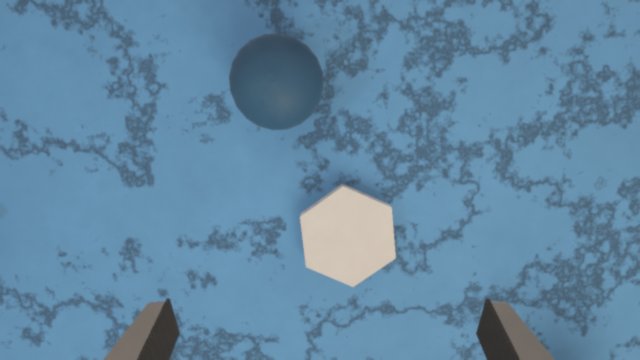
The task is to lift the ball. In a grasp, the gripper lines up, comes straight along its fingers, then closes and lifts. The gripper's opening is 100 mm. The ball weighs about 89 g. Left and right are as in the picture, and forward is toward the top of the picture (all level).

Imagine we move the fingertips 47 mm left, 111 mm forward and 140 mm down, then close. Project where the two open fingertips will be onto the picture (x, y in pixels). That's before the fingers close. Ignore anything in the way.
(178, 46) and (331, 45)

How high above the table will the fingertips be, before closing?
51 mm

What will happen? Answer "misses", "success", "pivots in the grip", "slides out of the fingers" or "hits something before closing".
slides out of the fingers
